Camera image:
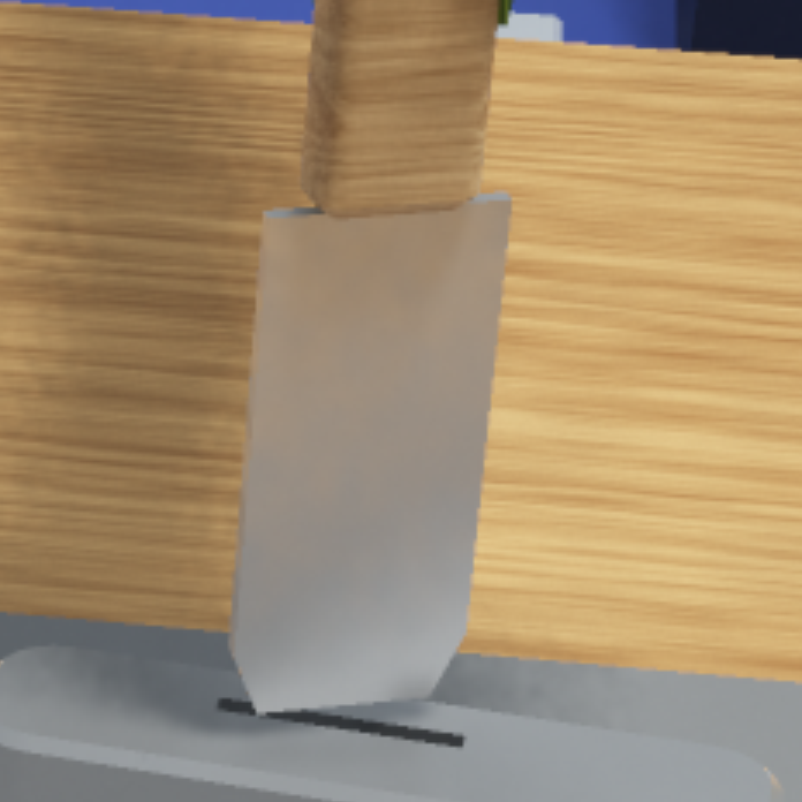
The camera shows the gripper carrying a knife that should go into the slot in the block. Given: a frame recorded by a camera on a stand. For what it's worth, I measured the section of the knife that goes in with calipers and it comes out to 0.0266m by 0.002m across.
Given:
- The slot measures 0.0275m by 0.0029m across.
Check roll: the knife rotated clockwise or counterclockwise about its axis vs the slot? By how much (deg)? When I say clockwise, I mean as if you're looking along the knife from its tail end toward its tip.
counterclockwise, 29.1°

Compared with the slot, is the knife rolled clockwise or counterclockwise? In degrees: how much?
counterclockwise, 29.1°

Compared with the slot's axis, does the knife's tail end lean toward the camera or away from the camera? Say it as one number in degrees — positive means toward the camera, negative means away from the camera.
0.0

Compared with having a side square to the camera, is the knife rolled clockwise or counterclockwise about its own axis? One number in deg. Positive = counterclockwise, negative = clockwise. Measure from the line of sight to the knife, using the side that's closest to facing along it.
21.7

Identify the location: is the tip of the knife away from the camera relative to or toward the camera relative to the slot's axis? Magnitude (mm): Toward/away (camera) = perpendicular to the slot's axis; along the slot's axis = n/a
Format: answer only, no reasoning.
toward, 1.1 mm

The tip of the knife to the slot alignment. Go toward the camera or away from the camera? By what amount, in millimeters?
away, 1.1 mm
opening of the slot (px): x=339, y=722
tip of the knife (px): x=341, y=703
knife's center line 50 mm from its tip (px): x=380, y=289
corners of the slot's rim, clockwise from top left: x=219, y=697, x=466, y=735, x=462, y=748, x=214, y=709
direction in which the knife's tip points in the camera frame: [-0.01, 0.88, 0.48]
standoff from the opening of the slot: 3.0 mm
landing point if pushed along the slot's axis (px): x=339, y=727
